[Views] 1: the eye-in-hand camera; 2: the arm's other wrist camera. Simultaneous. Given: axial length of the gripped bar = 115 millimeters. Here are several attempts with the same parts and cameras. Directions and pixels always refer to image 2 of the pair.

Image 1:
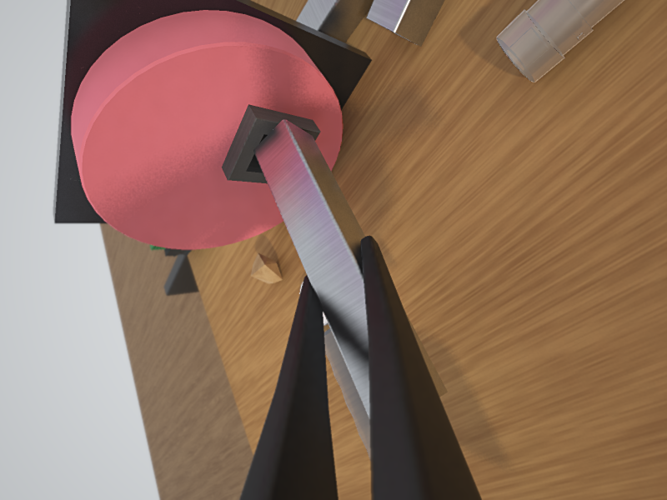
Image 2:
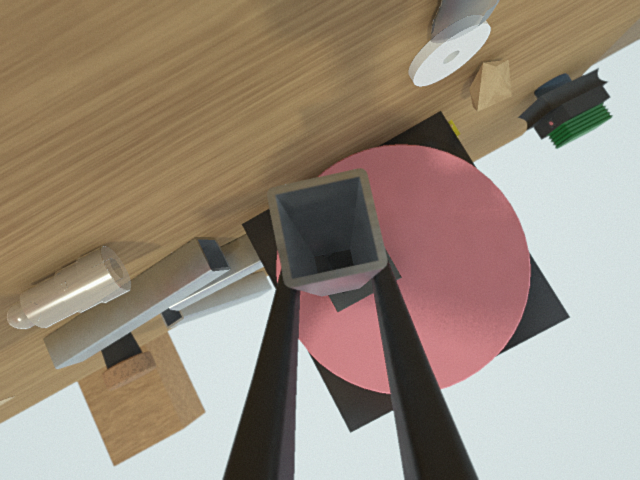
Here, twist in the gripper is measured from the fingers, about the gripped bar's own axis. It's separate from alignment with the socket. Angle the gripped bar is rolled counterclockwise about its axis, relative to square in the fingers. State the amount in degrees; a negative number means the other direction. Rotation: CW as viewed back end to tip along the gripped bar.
8

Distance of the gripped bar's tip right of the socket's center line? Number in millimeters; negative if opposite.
-7

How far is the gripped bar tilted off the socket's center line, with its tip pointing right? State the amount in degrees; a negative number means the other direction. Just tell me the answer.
-4

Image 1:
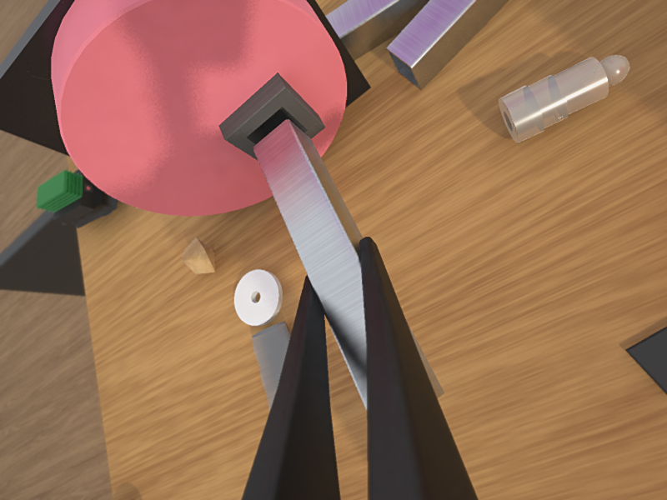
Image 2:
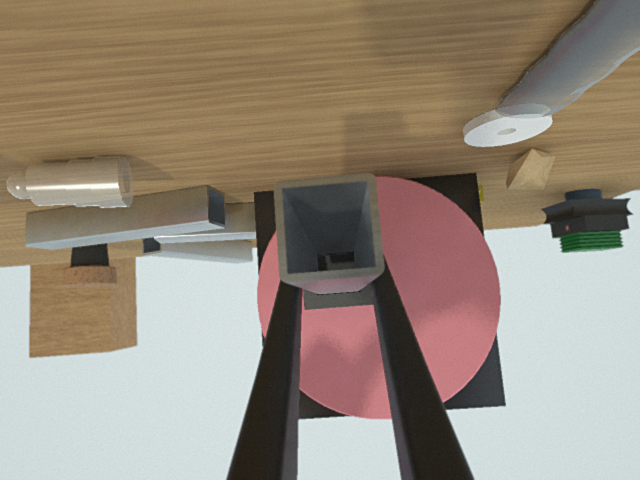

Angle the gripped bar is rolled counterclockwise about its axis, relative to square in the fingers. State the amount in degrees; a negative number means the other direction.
0

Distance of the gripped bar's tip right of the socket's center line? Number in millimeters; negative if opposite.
0

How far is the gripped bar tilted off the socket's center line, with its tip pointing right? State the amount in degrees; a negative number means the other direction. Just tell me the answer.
0

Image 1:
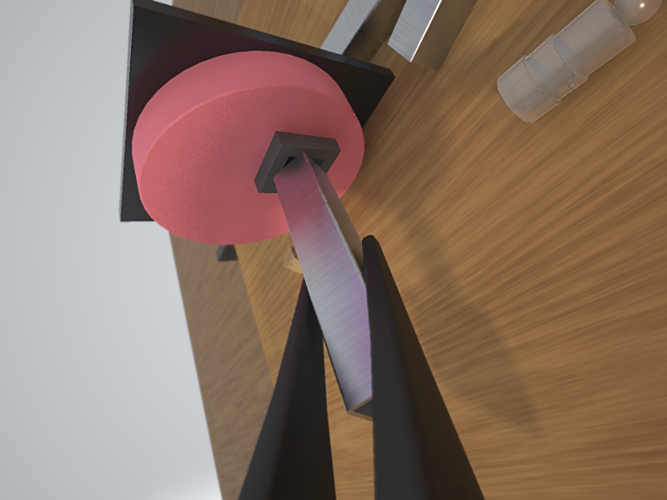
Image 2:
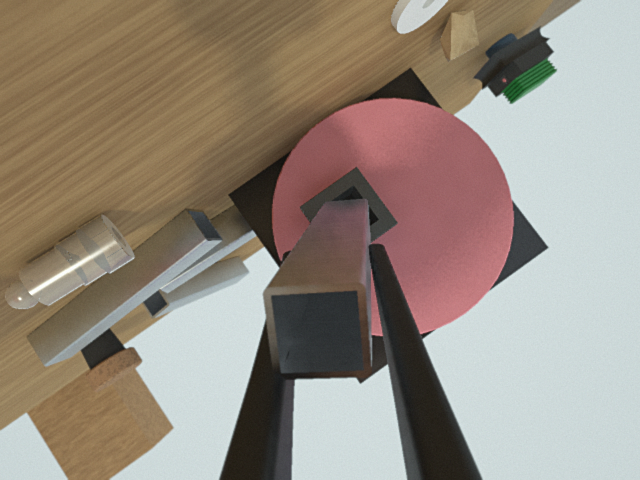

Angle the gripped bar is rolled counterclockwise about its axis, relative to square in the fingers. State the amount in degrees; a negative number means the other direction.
1

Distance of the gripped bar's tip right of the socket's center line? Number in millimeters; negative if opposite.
-1

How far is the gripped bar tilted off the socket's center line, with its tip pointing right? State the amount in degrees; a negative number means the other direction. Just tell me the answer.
5

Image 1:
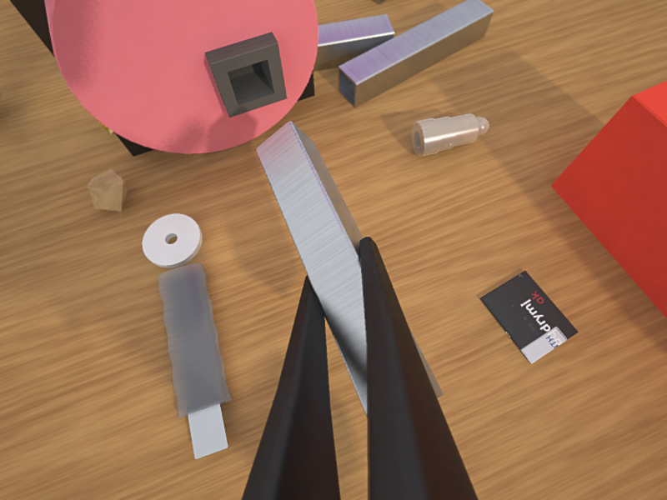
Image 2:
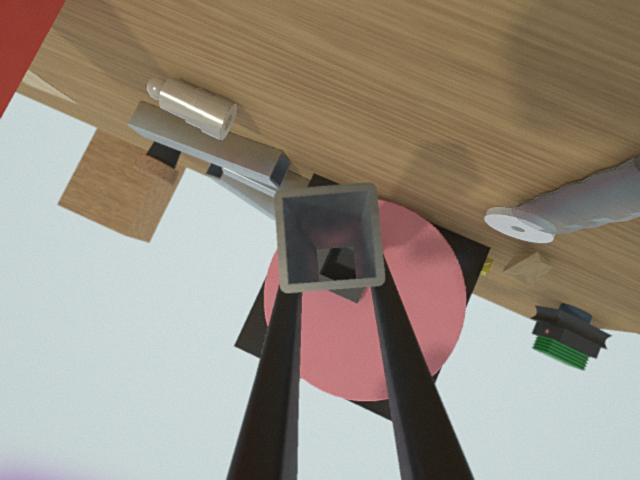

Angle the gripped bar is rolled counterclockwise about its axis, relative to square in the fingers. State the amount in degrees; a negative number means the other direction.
0

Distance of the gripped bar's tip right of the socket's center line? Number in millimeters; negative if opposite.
-3

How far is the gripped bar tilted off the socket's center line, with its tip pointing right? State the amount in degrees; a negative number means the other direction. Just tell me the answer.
0

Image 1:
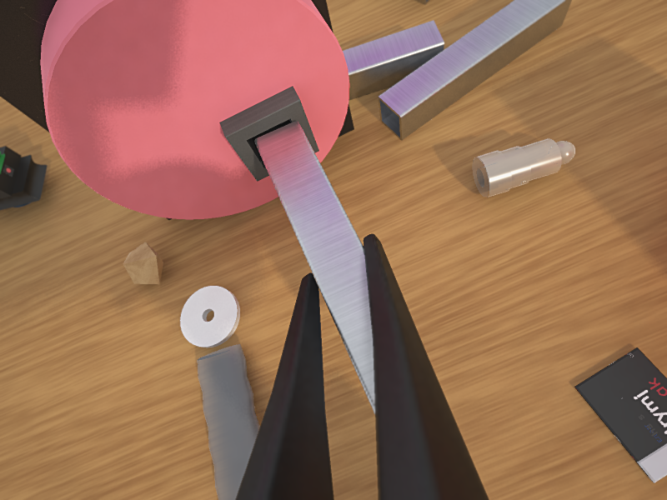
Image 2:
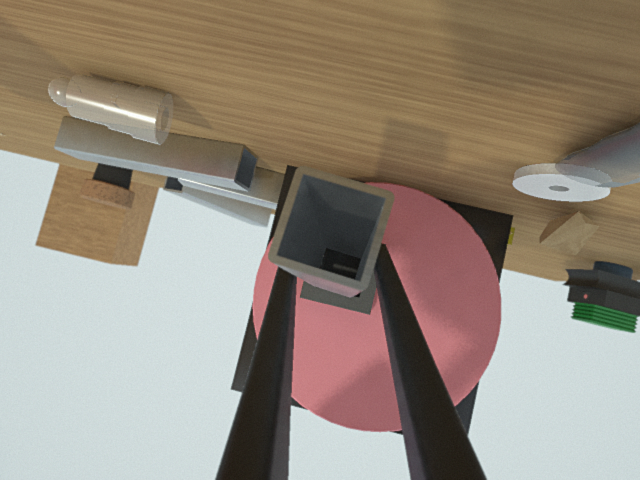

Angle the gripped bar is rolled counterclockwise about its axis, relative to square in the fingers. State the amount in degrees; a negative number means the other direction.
-22

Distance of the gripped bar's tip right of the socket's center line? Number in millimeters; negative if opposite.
-2

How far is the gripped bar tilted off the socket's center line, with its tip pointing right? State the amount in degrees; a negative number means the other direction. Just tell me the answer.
0

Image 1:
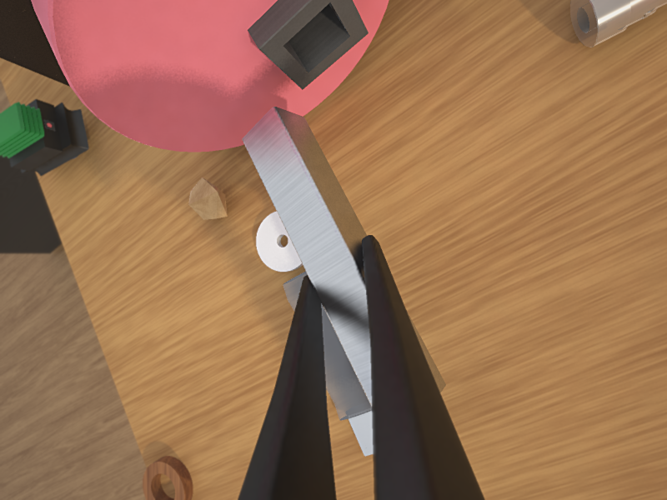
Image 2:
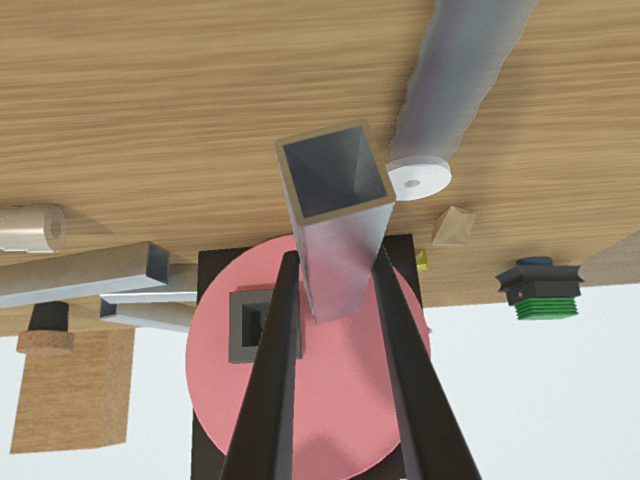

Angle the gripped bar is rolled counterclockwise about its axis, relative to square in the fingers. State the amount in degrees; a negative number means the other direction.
12

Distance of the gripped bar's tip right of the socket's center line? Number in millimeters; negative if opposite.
32

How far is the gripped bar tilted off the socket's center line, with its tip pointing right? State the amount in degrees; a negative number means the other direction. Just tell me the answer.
-3
